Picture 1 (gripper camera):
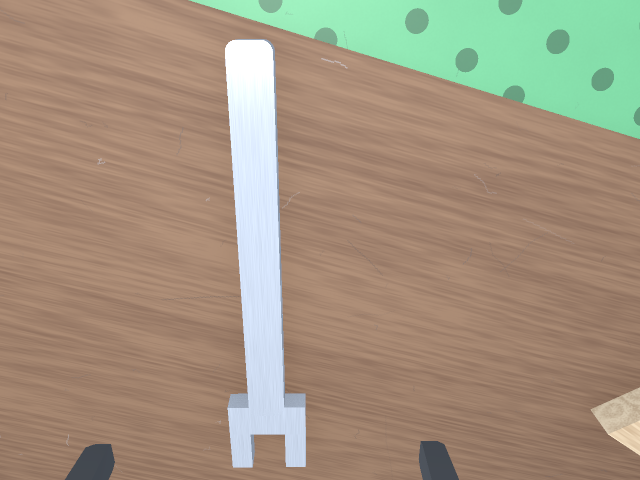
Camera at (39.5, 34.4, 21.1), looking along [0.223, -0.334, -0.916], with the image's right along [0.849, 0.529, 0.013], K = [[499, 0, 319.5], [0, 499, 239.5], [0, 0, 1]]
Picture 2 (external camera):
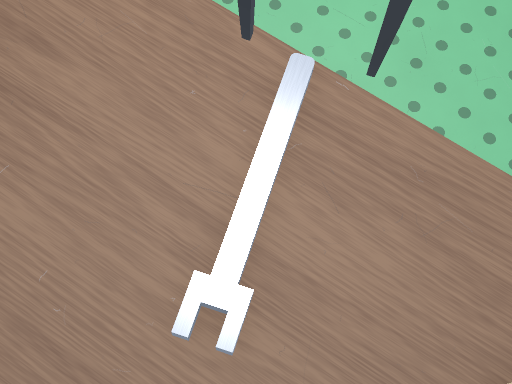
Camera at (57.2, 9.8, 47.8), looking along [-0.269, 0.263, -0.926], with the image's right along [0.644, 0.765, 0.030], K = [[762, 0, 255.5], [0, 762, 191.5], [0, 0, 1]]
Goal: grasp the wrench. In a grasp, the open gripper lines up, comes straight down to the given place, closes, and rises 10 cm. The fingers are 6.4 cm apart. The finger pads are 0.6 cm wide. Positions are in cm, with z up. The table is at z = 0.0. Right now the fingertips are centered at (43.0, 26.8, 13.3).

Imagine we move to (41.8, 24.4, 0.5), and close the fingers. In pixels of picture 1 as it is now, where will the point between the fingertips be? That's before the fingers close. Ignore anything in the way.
(242, 254)

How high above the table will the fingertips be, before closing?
0.5 cm

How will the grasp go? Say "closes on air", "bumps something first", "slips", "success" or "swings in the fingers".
success

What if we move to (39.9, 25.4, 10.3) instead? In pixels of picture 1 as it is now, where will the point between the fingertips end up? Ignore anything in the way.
(147, 351)

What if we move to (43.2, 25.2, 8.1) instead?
(261, 358)
